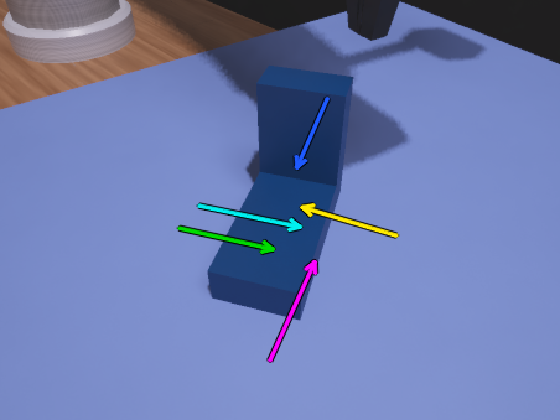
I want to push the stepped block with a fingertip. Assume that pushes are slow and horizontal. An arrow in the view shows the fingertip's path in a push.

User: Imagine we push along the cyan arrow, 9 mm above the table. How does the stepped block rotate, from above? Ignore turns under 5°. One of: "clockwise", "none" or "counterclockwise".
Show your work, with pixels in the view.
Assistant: The push goes from (199, 205) to (299, 226).
In the view, it goes mostly right.
The center of mass is at (290, 189). Projected to the push's height, it's at (290, 206).
The push's line passes below the center of mass.
Pushing right, below the center of mass, turns it counterclockwise.
Answer: counterclockwise
